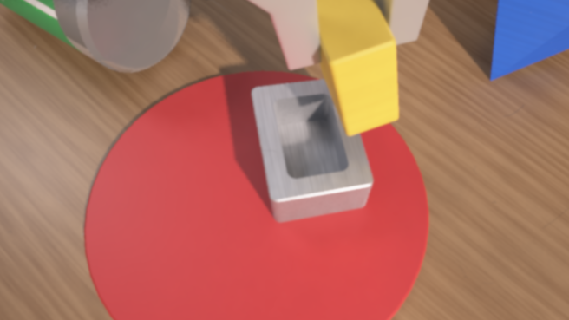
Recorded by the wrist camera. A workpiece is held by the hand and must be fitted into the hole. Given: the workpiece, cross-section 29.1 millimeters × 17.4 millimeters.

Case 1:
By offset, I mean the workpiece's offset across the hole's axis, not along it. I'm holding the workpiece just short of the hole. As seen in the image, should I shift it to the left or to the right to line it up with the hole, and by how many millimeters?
To the left, 14.8 mm
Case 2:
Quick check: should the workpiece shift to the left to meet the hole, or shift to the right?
It should shift to the left.
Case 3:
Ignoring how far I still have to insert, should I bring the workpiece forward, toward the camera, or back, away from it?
I should bring it forward.
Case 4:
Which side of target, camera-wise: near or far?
Far.
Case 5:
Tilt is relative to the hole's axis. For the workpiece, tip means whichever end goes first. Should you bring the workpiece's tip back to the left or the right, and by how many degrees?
The left, 13.6°
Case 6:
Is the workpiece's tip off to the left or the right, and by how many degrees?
The right, 13.6°
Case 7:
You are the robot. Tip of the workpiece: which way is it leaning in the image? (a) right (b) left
a
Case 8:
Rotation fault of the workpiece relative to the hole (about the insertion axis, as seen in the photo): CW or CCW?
CCW
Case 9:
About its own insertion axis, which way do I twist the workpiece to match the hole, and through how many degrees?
Clockwise, through 4.1 degrees.
